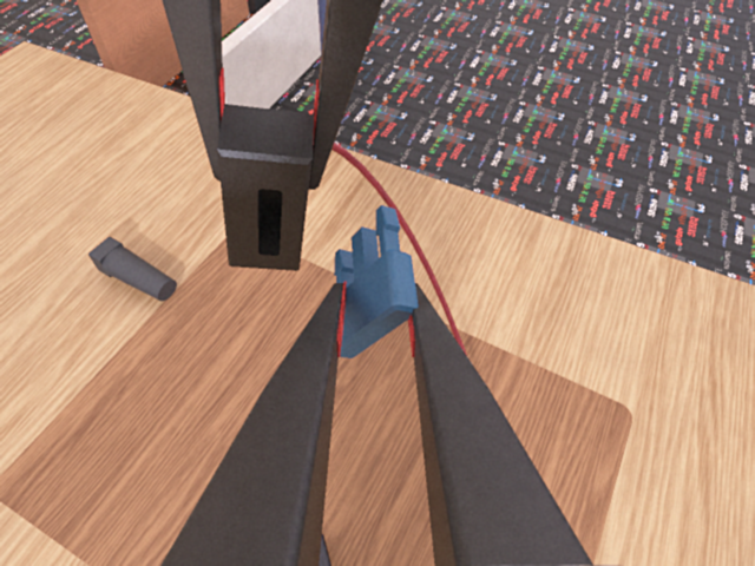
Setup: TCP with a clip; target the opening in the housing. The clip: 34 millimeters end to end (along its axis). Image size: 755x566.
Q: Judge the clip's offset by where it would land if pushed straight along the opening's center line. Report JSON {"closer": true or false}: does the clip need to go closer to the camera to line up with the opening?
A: {"closer": true}

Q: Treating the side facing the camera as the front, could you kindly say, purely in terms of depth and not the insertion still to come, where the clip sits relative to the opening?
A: Behind it

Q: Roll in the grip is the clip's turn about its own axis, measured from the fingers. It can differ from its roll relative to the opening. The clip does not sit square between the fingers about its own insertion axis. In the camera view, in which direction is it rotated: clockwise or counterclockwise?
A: Clockwise

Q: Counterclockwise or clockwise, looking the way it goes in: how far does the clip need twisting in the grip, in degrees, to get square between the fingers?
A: counterclockwise, 31 degrees

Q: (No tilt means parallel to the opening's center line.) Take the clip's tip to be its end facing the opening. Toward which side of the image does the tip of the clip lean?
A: Left

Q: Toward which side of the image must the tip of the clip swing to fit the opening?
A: Right

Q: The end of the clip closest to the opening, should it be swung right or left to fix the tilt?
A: It should be swung right.

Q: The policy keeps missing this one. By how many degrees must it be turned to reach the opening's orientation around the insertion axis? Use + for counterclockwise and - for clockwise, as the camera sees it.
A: 21°

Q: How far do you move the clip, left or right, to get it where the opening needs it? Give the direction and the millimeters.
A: 27.8 mm left

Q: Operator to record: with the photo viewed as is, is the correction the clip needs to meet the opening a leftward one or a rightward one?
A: Leftward
